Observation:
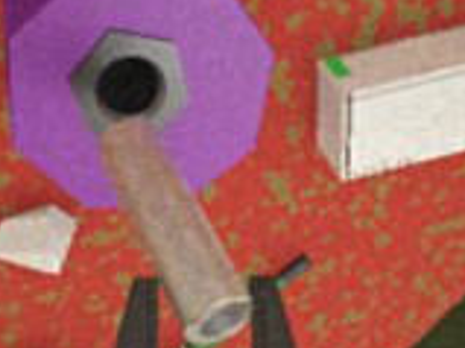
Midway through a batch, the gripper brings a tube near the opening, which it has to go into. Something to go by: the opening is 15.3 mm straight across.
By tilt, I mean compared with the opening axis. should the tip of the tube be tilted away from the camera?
yes
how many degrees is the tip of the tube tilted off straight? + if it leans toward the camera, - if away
+15.9°
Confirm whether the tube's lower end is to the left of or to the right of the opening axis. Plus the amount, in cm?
Left, 0.48 cm
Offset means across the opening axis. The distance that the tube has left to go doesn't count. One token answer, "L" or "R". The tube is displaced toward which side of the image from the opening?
L
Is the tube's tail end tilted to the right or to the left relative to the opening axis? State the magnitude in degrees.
Right, 7.0°
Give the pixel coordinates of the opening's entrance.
[130, 90]
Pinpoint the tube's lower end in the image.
[127, 144]
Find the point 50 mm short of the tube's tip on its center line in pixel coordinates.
[220, 321]
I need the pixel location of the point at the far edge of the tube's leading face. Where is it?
[134, 165]
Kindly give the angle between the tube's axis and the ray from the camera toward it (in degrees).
47.7°
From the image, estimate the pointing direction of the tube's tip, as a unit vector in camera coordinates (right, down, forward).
[-0.41, -0.79, 0.45]
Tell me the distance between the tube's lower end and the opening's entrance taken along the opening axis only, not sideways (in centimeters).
2.43 cm
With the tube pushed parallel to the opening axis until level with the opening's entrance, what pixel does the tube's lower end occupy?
[111, 94]
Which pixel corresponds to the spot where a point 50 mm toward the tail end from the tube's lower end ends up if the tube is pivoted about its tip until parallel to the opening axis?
[175, 291]
